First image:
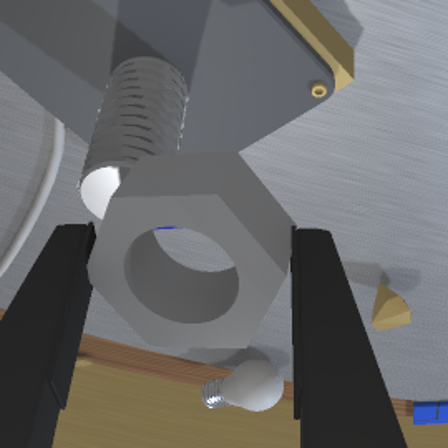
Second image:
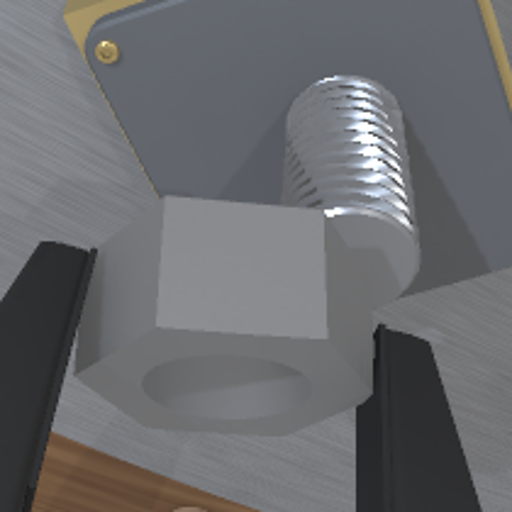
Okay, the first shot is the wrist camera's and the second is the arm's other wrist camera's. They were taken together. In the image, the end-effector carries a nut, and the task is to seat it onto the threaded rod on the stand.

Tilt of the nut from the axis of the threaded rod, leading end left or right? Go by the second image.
left

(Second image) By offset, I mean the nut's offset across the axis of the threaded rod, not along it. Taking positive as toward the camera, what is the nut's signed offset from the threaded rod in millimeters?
+5.8 mm

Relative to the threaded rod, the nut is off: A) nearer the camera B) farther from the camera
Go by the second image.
A

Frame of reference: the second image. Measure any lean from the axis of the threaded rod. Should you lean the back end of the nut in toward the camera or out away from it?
toward
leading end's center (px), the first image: (202, 228)
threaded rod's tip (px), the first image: (123, 198)
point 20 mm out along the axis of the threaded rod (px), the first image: (110, 262)
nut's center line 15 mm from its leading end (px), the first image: (186, 263)
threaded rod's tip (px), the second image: (349, 265)
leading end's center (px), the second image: (229, 267)
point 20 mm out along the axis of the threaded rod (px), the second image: (352, 350)
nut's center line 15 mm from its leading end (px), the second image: (227, 355)
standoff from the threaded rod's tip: 8.7 mm
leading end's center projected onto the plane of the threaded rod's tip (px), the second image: (233, 233)
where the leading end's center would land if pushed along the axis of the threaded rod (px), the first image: (205, 200)
